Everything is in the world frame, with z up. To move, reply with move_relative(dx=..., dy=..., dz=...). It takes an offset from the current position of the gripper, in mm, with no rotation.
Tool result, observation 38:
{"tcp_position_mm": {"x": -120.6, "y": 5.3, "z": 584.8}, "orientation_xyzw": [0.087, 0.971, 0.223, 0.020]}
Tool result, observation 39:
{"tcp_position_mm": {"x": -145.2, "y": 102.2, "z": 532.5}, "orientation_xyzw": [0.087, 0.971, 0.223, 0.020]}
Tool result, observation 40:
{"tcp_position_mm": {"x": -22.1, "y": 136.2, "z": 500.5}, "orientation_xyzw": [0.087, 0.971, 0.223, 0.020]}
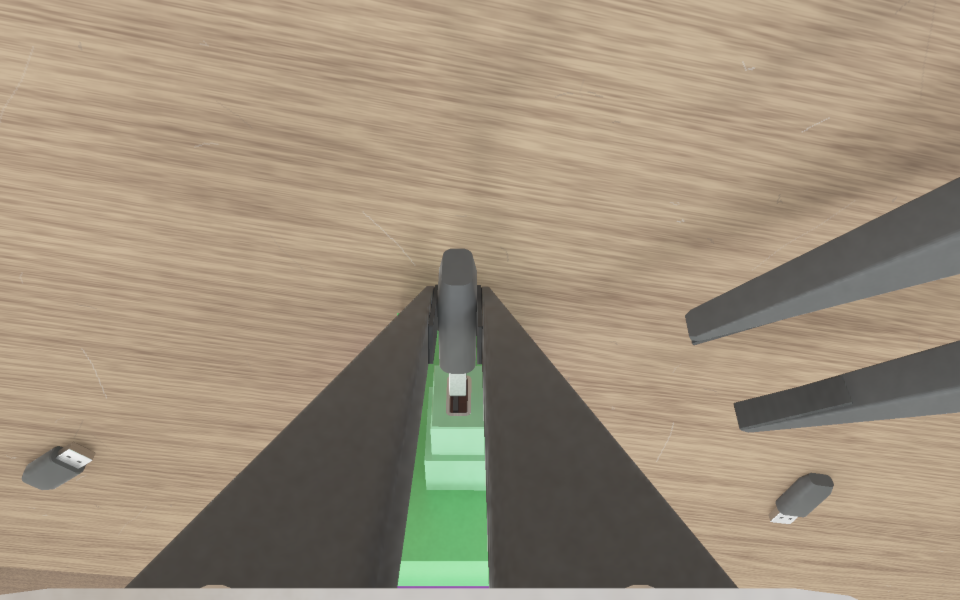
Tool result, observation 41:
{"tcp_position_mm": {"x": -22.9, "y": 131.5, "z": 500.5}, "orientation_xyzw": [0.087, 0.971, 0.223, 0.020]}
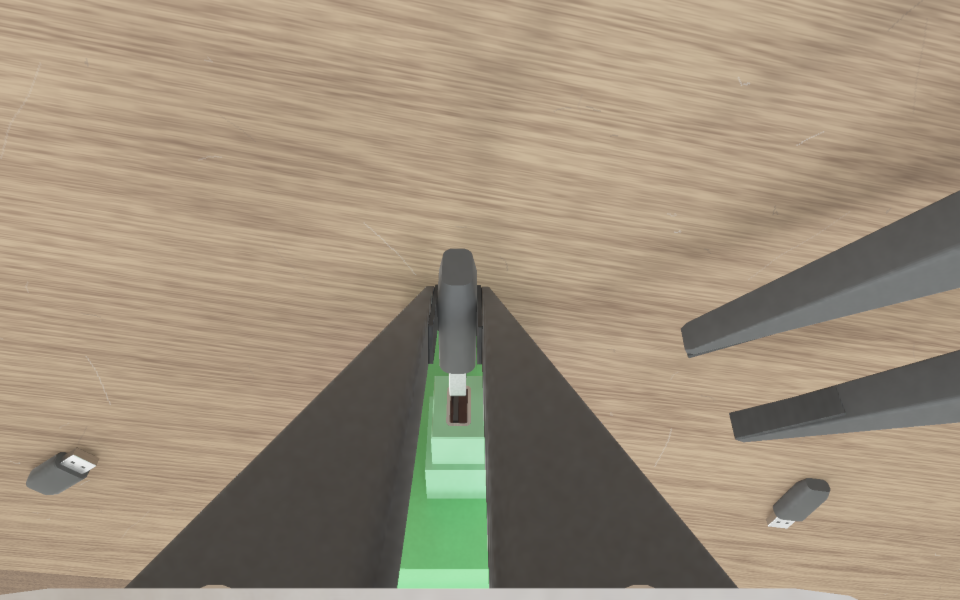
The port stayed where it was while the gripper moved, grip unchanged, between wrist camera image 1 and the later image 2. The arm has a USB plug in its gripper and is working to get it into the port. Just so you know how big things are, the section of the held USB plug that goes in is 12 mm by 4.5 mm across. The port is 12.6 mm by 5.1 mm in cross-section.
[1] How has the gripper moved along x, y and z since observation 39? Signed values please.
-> {"x": 122.3, "y": 29.3, "z": -32.0}

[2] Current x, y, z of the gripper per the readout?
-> {"x": -22.9, "y": 131.5, "z": 500.5}

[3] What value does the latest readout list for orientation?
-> [0.087, 0.971, 0.223, 0.020]
